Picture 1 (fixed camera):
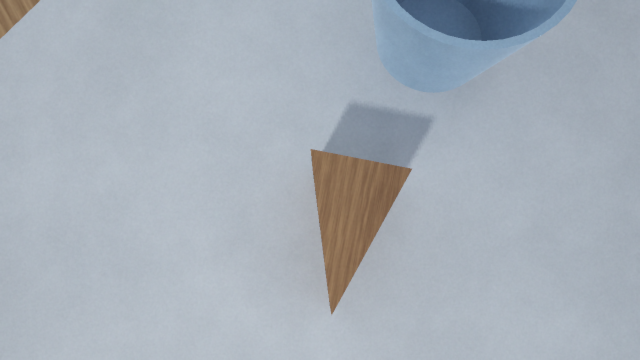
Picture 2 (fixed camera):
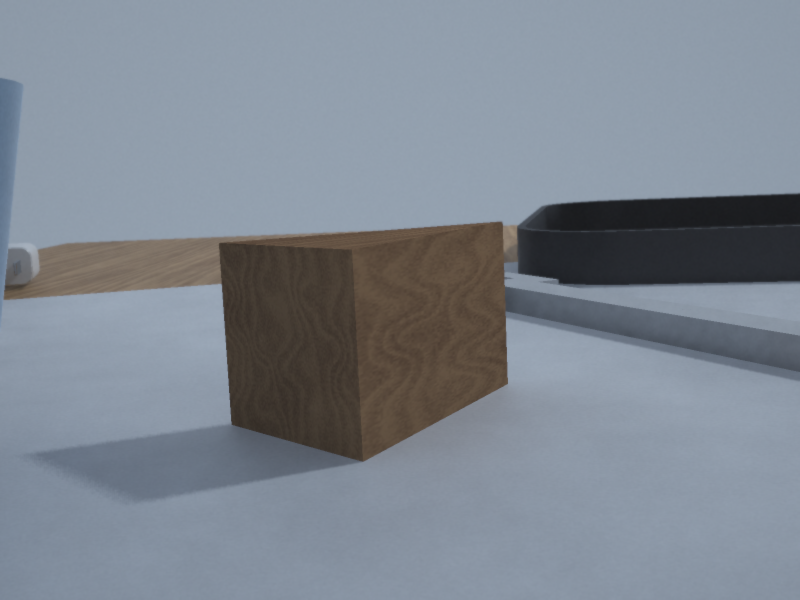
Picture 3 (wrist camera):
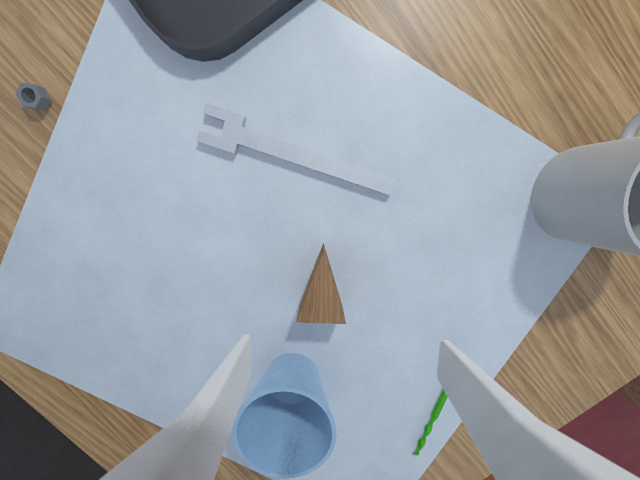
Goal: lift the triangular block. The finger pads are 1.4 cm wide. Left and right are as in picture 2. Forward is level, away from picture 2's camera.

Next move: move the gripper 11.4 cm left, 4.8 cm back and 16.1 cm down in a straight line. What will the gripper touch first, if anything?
The cup
